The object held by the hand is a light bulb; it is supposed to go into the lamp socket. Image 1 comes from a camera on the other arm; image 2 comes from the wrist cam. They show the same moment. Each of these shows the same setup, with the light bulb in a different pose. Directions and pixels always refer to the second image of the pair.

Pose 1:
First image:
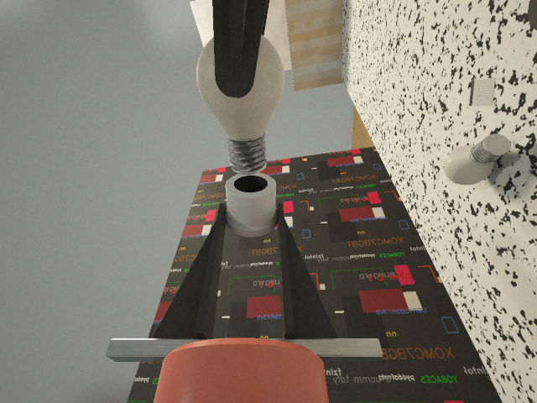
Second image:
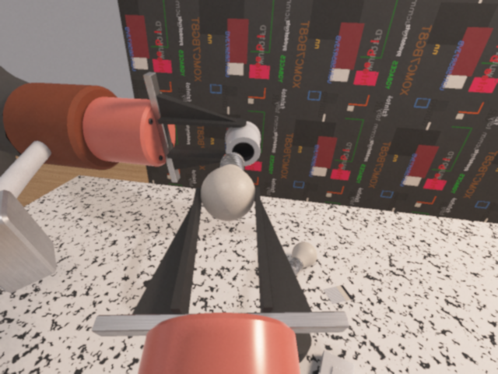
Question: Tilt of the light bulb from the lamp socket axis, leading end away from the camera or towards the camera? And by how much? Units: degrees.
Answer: Away, 3 deg
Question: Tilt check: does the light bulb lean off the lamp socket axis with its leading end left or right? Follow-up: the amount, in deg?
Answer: Right, 3 deg
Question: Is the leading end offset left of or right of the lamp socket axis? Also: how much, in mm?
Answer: Left, 7.8 mm
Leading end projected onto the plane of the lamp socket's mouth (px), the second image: (233, 152)

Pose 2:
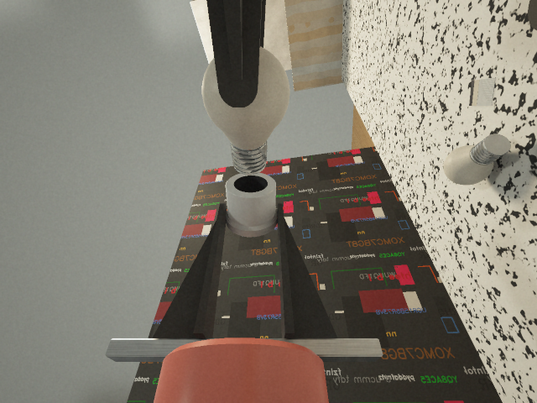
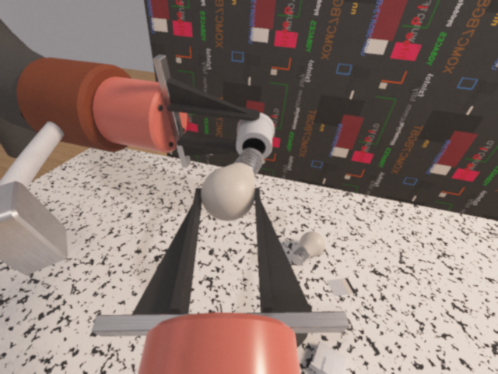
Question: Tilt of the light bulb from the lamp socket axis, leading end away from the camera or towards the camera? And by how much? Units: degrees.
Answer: Towards, 2 deg
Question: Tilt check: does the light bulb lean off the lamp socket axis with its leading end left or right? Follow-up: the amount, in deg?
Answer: Right, 20 deg
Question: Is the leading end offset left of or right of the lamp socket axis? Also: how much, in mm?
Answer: 0.0 mm
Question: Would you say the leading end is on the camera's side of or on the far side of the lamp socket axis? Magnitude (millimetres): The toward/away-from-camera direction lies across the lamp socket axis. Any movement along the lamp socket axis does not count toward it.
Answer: Camera's side, 0.3 mm
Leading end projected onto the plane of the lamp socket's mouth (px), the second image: (253, 147)

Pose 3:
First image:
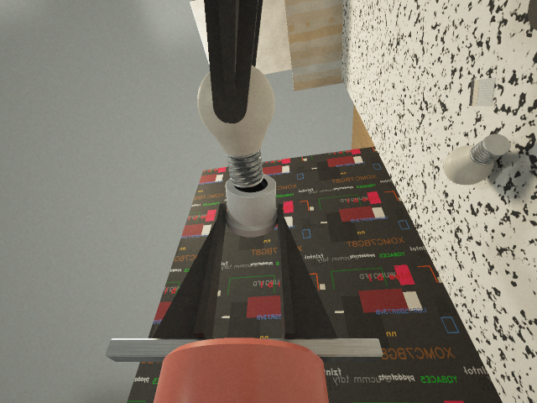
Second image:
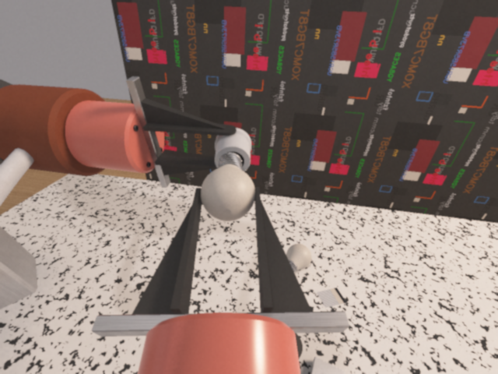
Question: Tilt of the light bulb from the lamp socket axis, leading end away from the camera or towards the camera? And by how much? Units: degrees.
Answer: Away, 5 deg
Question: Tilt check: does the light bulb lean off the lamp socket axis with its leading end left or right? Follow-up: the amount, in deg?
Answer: 0 deg
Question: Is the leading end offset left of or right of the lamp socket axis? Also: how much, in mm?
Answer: Left, 1.6 mm
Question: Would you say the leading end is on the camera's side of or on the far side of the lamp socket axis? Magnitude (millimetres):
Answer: Camera's side, 1.5 mm
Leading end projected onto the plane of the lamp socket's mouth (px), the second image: (230, 159)

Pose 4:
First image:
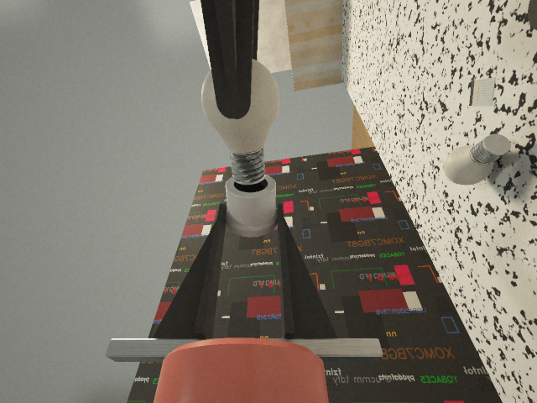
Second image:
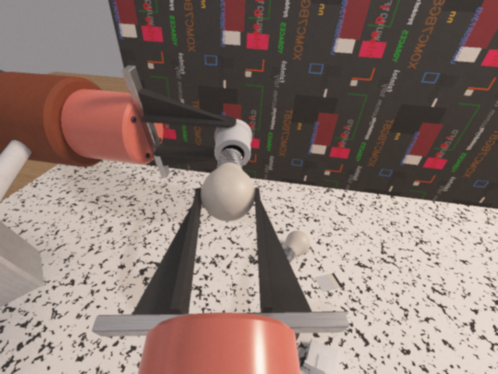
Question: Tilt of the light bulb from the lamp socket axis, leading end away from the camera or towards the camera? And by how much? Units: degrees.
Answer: Away, 4 deg
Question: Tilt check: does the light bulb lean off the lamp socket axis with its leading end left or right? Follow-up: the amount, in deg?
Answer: Right, 1 deg
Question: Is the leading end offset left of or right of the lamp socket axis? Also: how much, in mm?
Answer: Left, 1.7 mm
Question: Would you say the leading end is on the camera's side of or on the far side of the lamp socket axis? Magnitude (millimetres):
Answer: Camera's side, 0.4 mm
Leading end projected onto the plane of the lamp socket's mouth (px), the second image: (230, 153)
